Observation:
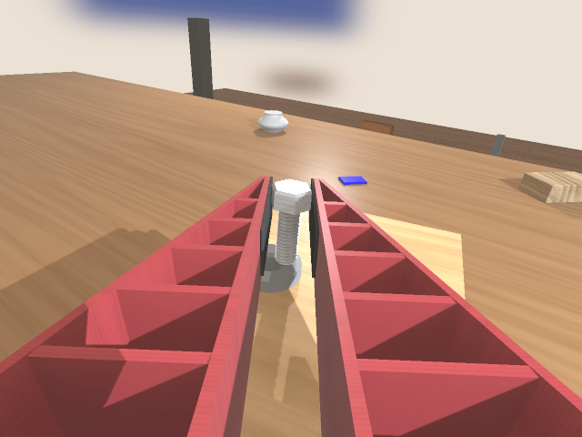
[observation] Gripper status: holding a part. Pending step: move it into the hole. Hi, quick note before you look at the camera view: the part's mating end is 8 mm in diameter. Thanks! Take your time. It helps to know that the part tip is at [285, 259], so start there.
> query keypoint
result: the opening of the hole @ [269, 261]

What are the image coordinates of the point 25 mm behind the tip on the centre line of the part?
[291, 196]

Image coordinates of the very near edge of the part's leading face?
[285, 265]

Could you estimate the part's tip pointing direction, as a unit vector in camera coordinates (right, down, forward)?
[-0.08, 0.88, 0.47]

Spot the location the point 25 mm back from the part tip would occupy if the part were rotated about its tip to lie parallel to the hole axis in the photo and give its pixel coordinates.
[289, 196]

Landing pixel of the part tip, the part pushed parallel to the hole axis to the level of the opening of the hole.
[285, 259]

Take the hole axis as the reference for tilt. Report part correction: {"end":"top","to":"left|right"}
{"end":"top","to":"left"}

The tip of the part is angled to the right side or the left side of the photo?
It is angled to the left side.

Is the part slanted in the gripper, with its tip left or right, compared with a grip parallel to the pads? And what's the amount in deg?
Left, 3°

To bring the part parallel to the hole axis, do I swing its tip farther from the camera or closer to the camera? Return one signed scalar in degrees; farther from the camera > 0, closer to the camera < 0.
0
